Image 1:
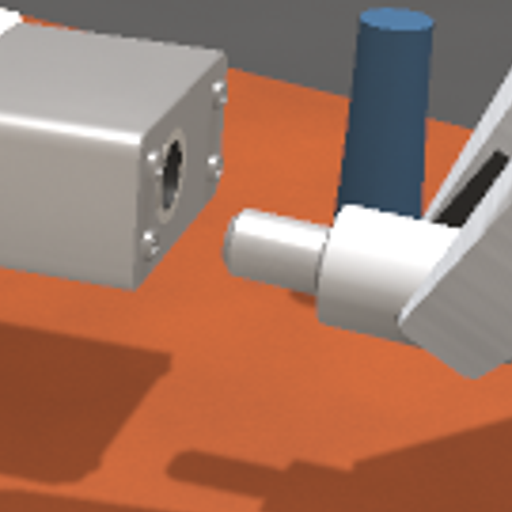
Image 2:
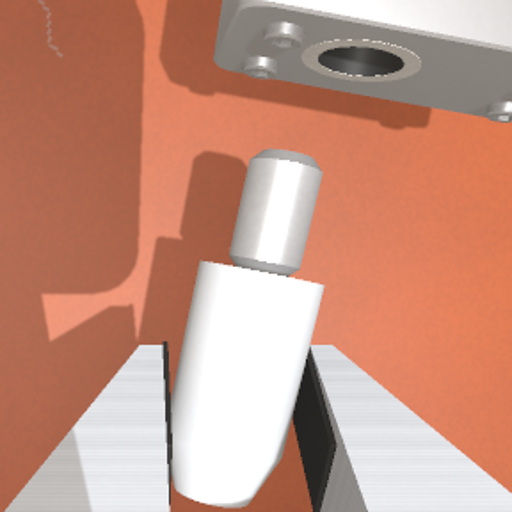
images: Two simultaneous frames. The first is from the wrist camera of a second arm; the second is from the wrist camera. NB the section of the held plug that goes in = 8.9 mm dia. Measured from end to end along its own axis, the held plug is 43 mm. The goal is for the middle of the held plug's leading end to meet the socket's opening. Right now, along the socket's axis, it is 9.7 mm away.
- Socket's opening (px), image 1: (170, 175)
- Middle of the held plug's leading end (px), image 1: (230, 239)
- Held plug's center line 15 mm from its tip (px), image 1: (342, 265)
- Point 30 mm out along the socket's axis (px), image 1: (397, 212)
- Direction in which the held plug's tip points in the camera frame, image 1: [-0.92, -0.21, 0.34]
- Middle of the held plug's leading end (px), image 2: (288, 155)
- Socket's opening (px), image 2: (360, 61)
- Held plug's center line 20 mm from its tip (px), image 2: (250, 321)
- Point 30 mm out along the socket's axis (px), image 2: (308, 333)
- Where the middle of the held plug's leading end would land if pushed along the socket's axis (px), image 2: (303, 68)
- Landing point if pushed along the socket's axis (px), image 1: (157, 227)
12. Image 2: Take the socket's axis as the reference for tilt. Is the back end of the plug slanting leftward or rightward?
It slants leftward.
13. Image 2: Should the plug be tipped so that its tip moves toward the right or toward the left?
Its tip should move toward the left.
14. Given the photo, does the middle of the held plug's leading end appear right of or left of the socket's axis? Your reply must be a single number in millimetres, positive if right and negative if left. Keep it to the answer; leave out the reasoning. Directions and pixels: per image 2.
-6.1
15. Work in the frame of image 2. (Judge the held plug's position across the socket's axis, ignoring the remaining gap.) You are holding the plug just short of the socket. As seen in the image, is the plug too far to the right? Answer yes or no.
No
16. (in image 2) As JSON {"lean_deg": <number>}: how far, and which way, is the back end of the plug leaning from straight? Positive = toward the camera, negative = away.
{"lean_deg": -2}
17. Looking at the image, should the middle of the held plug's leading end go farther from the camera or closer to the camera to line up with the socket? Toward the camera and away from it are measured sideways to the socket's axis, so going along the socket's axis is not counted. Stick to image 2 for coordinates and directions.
Closer
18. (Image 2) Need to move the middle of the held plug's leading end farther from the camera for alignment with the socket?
No
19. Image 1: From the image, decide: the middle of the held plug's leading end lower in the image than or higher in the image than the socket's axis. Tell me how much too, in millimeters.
6.9 mm lower
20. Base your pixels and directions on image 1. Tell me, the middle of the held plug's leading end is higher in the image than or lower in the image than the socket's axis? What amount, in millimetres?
6.9 mm lower
